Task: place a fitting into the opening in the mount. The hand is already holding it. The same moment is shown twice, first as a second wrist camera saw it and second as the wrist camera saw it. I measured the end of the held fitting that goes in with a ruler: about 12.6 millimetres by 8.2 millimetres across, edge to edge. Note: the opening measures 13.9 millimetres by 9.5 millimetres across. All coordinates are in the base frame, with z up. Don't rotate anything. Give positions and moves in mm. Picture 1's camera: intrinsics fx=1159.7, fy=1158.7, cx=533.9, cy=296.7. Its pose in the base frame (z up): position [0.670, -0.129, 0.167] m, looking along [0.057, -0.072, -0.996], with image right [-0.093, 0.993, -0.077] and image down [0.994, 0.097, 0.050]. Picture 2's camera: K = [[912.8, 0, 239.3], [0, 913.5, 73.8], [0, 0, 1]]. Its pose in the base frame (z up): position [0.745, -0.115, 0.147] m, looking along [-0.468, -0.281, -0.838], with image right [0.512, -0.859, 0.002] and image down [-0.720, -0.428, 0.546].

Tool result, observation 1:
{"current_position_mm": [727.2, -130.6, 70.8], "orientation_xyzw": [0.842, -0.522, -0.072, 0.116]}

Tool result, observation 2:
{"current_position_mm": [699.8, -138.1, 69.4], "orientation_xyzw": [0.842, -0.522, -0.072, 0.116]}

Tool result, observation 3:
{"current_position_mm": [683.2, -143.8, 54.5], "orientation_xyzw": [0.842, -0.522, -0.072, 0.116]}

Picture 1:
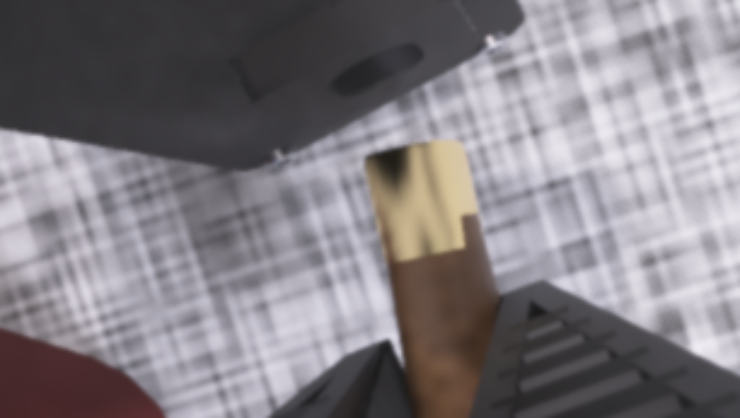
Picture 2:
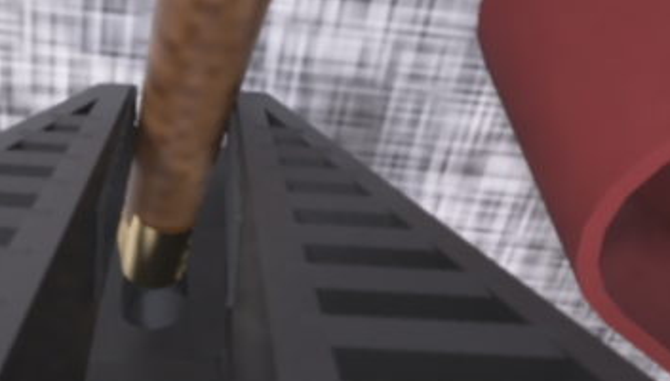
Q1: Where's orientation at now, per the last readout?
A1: [0.842, -0.522, -0.072, 0.116]
